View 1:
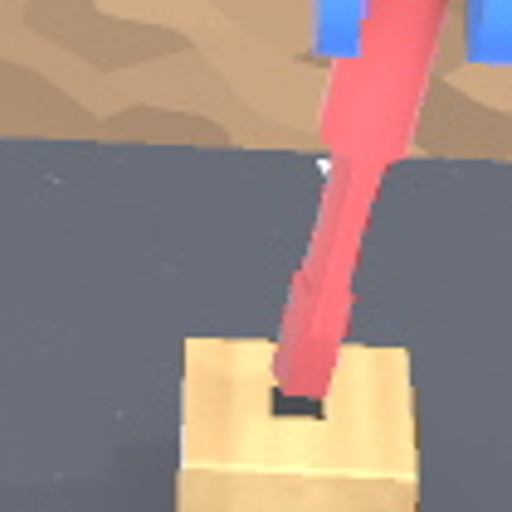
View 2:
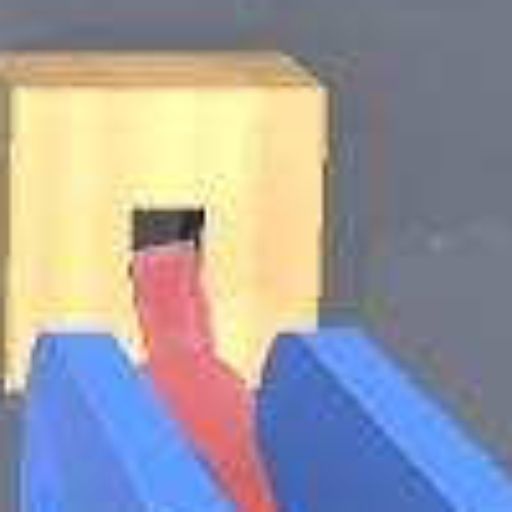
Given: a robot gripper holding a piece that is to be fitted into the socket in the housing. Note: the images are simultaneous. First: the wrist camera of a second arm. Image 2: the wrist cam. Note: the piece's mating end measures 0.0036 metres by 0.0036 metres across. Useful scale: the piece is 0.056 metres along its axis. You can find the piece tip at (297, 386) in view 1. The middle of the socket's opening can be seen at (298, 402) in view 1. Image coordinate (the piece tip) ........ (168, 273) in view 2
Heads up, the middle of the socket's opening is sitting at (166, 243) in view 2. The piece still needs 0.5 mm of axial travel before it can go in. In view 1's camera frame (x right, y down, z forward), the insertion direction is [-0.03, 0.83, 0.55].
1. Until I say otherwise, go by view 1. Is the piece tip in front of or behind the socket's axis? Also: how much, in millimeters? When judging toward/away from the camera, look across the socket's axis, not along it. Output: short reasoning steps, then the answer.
View 1: tip at (297, 386), socket at (298, 402)
View 2: tip at (168, 273), socket at (166, 243)
Let g be the gap along the axis, d the offset away from view 1's camera, and s the offset to the right in view 1
s ≈ -0.1 mm
In view 1 it looks 1.3 mm out along the axis: 0.82 g + 0.57 d = 1.3
In view 2 it looks -0.9 mm across the axis (right is positive): -0.66 d - 0.76 s = -0.9
Solving: g = 0.6 mm, d = 1.5 mm
Answer: behind, 1.5 mm

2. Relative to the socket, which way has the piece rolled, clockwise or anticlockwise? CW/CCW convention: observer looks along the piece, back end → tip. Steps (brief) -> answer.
Across its tip, its midline runs from (278, 385) to (316, 387)
Matched to the socket, that would run from (277, 382) to (317, 389)
So it's rolled about 15° anticlockwise
Answer: anticlockwise

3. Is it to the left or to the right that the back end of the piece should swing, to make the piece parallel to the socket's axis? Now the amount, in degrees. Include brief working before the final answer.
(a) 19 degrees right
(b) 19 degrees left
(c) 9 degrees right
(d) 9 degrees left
Tip at (297, 386)
30 mm back along its center line: (389, 33)
If it were straight, that would be at (326, 38)
The difference has a component of 63.6 px to the right
At about 14.15 px/mm, that's 63.6 / 14.15 = 4.5 mm
Its back end leans asin(4.5 / 30) = 9° that way, so its tip points to the left
Answer: d

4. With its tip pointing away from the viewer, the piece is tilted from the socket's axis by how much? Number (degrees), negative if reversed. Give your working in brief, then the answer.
If it were straight, the piece would be seen about 56° from end-on
It's seen about 61° from end-on
Its back end leans 61 - 56 = 5° away from the viewer, so its tip points toward the viewer
Answer: -5

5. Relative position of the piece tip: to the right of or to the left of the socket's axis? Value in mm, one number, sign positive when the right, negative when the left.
-0.1
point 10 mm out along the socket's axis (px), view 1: (307, 293)
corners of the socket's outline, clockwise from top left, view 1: (271, 386), (324, 389), (325, 419), (271, 416)
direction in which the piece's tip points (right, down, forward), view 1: [-0.18, 0.85, 0.49]
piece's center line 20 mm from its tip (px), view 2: (184, 406)
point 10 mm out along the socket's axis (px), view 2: (203, 291)
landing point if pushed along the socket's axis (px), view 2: (166, 270)
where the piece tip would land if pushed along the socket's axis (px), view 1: (297, 391)

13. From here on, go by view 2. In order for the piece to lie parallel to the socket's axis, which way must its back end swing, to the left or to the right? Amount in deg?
right, 9 degrees

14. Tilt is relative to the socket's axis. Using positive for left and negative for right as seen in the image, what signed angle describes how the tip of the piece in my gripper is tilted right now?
-9°
